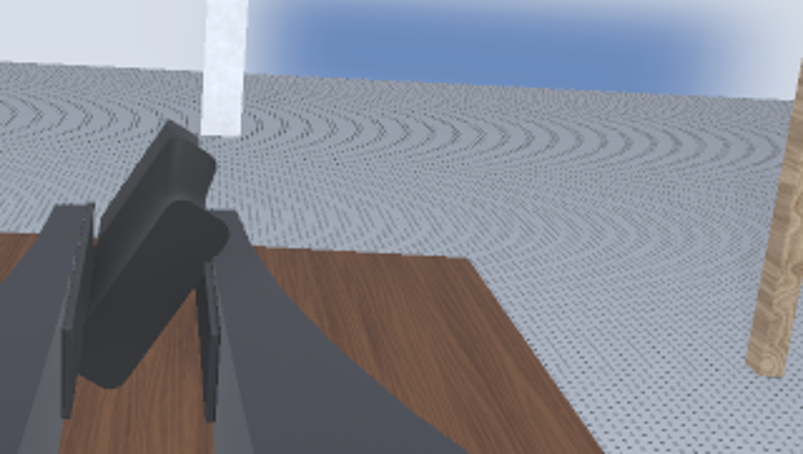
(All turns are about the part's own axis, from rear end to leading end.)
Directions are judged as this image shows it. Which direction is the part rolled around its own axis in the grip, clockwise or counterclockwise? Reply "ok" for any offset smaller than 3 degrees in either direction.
clockwise

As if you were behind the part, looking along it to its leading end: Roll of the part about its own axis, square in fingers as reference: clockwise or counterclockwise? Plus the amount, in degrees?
31 degrees clockwise

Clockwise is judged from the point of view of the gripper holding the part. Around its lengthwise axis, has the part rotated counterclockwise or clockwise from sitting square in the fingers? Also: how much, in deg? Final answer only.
31 degrees clockwise

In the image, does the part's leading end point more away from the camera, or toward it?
away
